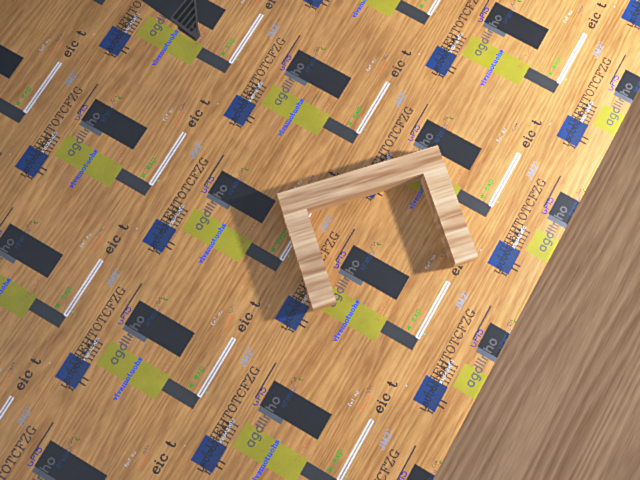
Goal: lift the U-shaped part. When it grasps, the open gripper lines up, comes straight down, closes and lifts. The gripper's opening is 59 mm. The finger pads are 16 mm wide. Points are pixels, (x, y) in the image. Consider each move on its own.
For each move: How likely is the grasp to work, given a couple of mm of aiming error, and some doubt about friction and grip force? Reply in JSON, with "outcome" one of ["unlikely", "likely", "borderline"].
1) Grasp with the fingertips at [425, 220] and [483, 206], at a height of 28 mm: {"outcome": "unlikely"}
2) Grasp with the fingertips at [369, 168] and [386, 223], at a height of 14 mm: {"outcome": "borderline"}
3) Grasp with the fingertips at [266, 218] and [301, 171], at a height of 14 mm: {"outcome": "unlikely"}
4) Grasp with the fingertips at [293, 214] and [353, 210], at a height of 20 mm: {"outcome": "unlikely"}
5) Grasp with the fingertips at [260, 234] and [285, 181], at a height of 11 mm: {"outcome": "unlikely"}
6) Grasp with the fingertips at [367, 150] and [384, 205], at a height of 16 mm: {"outcome": "likely"}
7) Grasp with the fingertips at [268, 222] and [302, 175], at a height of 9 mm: {"outcome": "unlikely"}
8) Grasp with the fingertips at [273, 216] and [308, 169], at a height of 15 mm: {"outcome": "unlikely"}
